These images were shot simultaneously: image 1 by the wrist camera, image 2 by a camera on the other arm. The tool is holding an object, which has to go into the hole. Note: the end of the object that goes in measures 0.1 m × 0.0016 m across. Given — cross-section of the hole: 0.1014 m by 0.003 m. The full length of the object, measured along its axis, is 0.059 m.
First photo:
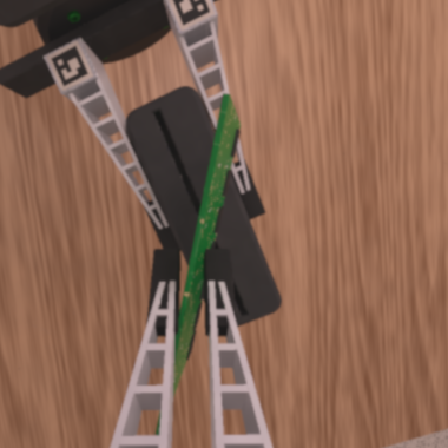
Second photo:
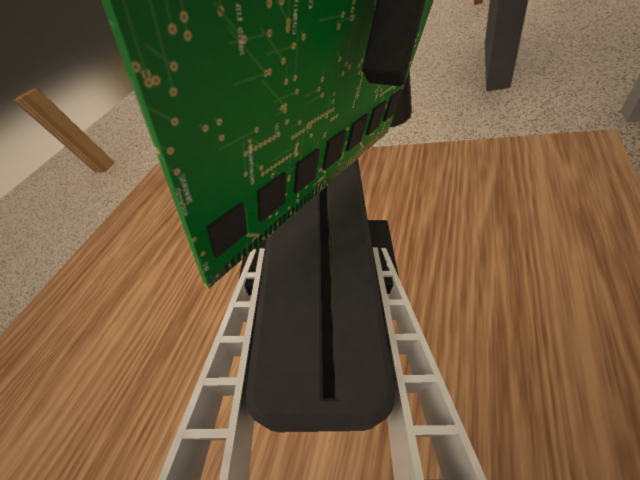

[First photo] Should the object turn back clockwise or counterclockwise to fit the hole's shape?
counterclockwise
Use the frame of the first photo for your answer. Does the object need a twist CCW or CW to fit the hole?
It needs a 35.4° twist CCW.
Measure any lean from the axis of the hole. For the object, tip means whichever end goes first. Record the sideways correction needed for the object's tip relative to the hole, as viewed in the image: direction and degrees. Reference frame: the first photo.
Left, 6.9°
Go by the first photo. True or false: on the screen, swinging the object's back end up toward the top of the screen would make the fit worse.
False
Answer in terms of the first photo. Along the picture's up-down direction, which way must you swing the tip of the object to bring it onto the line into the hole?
Downward
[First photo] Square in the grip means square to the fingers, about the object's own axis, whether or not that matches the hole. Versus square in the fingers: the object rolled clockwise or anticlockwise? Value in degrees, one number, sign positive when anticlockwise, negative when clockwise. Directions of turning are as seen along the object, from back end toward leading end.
-10.9
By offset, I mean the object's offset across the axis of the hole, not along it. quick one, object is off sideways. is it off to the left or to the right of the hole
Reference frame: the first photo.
to the right
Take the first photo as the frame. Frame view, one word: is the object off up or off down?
down
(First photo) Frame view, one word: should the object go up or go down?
up
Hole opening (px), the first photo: (202, 218)
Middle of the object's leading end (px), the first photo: (212, 244)
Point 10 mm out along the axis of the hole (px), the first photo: (202, 220)
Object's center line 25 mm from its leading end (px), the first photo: (204, 259)
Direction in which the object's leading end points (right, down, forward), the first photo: [0.16, -0.27, 0.95]
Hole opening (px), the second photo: (324, 228)
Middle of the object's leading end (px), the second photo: (323, 186)
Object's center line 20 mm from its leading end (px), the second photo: (333, 132)
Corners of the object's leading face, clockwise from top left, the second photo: (212, 278), (382, 133), (385, 134), (217, 281)
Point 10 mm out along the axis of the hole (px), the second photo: (324, 208)
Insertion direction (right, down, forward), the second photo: [0.00, 0.62, 0.79]
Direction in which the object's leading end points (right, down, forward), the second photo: [-0.13, 0.63, 0.77]
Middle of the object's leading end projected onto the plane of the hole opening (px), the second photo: (323, 205)
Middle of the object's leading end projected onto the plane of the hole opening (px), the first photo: (212, 241)
